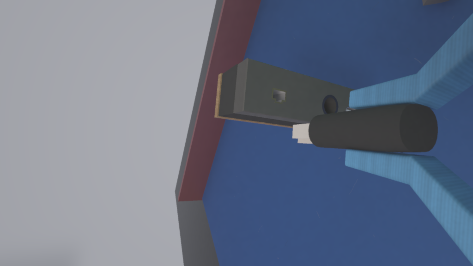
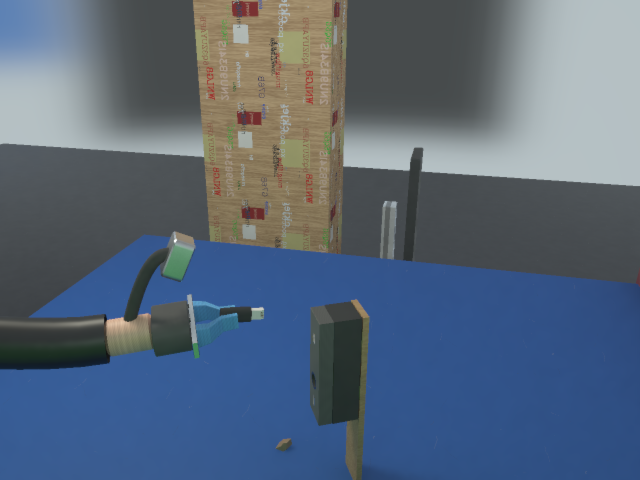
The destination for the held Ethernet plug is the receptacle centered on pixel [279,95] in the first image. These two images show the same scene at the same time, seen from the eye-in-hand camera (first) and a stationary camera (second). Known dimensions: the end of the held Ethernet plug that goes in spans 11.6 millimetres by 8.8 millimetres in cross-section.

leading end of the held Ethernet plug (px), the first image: (302, 132)
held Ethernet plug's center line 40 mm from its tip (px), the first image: (383, 129)
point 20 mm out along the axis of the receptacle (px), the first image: (296, 90)
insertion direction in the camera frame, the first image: [-0.43, -0.01, 0.90]
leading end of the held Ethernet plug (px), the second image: (263, 313)
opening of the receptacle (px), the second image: (314, 338)
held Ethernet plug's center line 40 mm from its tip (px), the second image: (229, 315)
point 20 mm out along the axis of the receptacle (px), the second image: (297, 340)
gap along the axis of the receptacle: 52.6 mm
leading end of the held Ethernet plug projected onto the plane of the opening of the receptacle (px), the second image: (307, 307)
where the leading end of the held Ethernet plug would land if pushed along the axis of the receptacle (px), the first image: (250, 131)
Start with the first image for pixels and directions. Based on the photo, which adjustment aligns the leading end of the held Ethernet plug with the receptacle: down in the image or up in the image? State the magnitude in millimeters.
up, 24.8 mm
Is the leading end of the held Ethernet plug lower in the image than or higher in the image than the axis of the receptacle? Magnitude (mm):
lower, 24.8 mm
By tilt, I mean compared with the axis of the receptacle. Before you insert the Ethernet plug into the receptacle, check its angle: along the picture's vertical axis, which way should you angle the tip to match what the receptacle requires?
Up
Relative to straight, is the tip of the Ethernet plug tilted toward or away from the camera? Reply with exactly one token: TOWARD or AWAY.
AWAY
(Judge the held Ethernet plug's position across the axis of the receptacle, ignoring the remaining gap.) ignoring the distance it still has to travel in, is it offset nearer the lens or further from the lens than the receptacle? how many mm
nearer the lens, 30.4 mm
